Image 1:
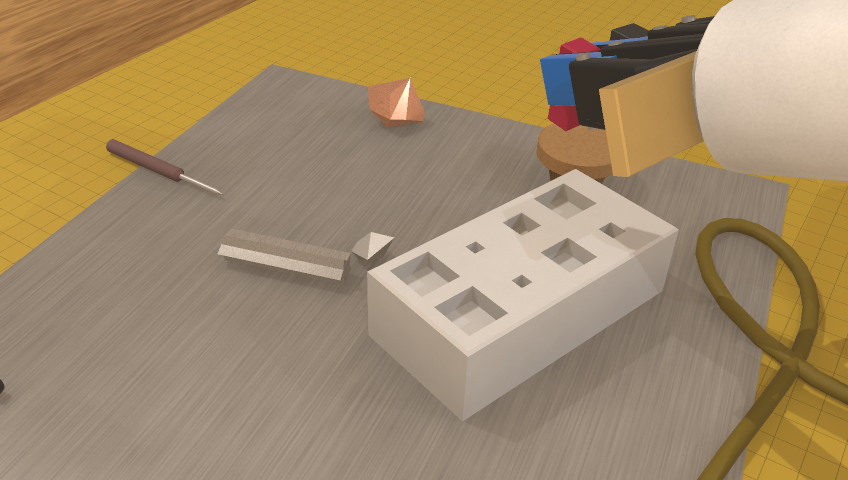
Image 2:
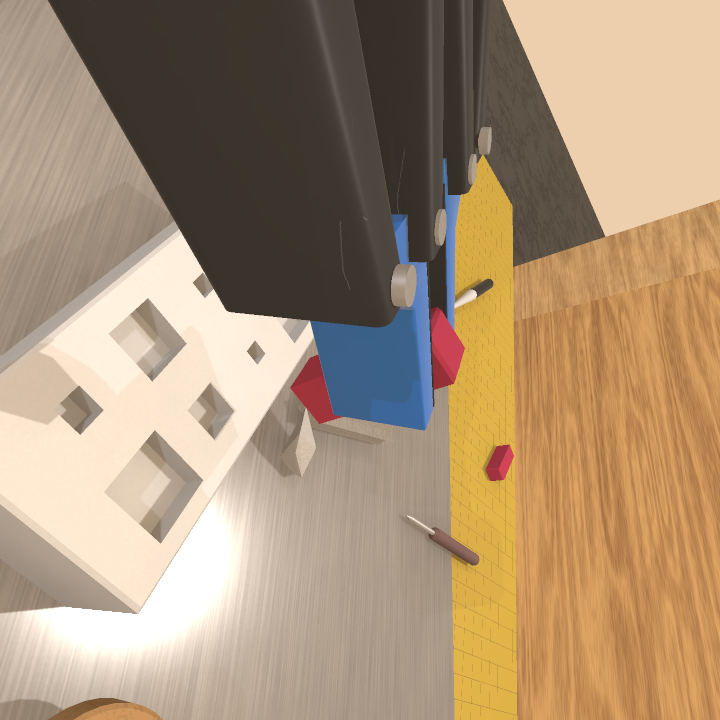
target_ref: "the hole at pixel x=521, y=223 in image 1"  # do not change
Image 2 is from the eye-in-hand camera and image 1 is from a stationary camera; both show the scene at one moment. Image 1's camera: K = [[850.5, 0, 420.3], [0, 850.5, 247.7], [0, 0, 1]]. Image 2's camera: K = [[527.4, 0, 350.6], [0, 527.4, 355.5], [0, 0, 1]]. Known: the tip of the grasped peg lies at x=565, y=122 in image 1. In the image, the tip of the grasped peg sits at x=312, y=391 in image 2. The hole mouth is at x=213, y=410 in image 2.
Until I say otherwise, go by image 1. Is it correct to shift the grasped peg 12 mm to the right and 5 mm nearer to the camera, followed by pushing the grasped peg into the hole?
Not yet. That move goes the wrong way. Tilt the grasped peg's back end 2° to the left and 4° further from the camera, pivoting on its tip. Turn it 2° anticlockwise, as seen from its back end. Shift the grasped peg 12 mm to the left and 5 mm nearer to the camera. Then slide it straight in.
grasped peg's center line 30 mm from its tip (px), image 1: x=579, y=52
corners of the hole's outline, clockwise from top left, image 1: x=502, y=221, x=521, y=212, x=541, y=224, x=521, y=235
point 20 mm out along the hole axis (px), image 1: x=526, y=183
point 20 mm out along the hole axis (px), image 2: x=263, y=398
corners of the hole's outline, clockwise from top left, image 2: x=211, y=382, x=235, y=410, x=215, y=439, x=189, y=410
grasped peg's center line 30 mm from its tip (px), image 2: x=434, y=348
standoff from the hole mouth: 47 mm
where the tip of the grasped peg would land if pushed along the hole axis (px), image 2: x=176, y=424
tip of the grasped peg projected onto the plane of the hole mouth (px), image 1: x=551, y=220

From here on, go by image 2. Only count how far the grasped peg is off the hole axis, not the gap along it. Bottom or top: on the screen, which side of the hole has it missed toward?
bottom

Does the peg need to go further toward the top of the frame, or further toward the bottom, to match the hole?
Further toward the top
